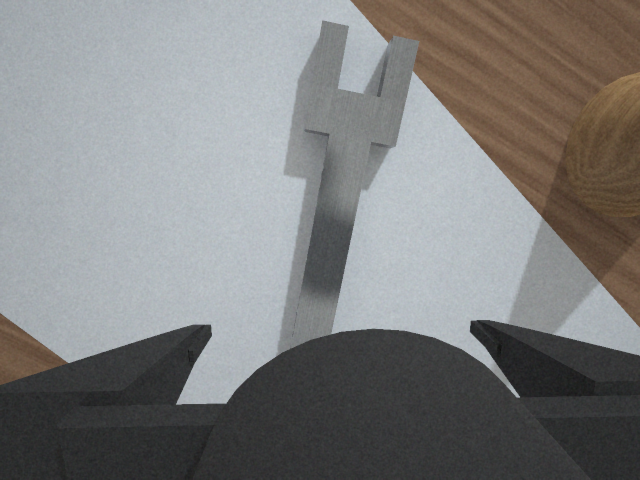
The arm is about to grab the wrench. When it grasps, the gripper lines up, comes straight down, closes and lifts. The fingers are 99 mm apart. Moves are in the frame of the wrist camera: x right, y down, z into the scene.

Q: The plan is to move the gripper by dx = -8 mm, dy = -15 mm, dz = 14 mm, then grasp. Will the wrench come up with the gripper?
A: No.

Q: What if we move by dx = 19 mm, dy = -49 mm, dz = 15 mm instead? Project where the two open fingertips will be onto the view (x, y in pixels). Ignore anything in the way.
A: (268, 205) and (498, 202)

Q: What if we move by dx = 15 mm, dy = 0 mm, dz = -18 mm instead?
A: (240, 345) and (540, 340)

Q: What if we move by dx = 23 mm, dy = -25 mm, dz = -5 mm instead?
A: (269, 266) and (537, 262)

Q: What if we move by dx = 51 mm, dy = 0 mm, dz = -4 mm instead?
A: (345, 332) and (609, 328)

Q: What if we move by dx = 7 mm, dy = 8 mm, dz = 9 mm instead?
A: (235, 344) and (476, 340)
